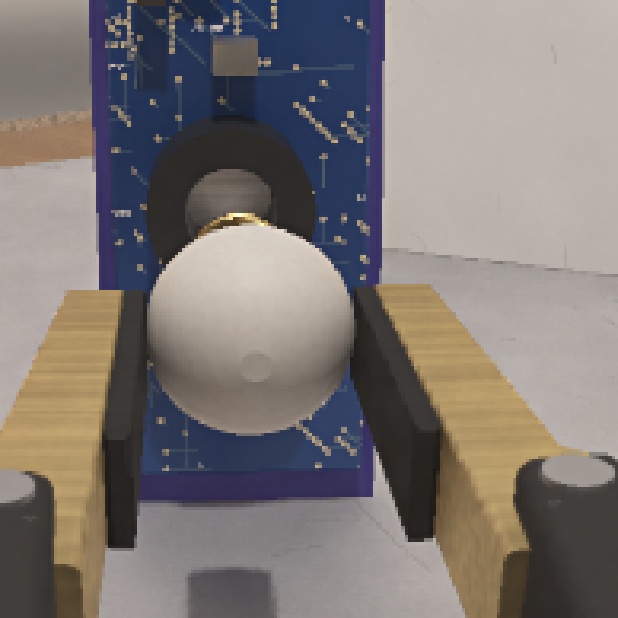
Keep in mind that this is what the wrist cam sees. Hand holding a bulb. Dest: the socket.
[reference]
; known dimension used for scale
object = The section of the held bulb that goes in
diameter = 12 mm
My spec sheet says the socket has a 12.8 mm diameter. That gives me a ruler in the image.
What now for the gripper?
It's lined up and straight, so push it straight in.
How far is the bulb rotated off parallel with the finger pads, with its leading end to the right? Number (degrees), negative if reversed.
0.0
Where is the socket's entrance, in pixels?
(231, 214)
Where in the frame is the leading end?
(238, 260)
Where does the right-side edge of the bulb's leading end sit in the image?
(287, 260)
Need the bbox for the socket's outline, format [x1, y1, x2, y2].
[185, 169, 276, 258]
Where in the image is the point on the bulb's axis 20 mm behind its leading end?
(247, 313)
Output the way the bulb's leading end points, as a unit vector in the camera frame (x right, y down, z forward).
[0.02, -0.25, 0.97]
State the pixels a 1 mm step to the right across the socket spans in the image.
7.3
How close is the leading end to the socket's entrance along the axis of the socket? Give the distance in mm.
Unclear when looking along the axis: roughly 13 to 30 mm. A look from the side would help.
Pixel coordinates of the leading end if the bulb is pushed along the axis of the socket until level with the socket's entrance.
(231, 212)
